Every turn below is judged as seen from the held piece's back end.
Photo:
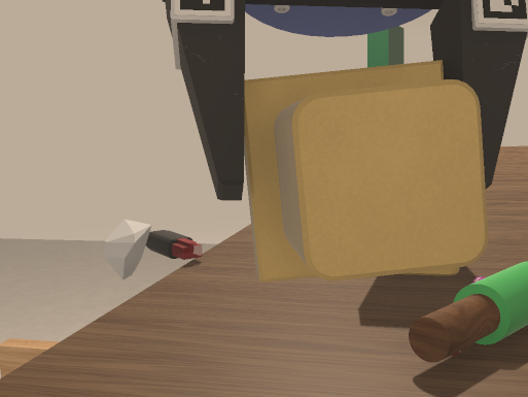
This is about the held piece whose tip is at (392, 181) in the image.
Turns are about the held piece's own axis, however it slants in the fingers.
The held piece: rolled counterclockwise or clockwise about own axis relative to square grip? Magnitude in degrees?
Clockwise, 7.0°
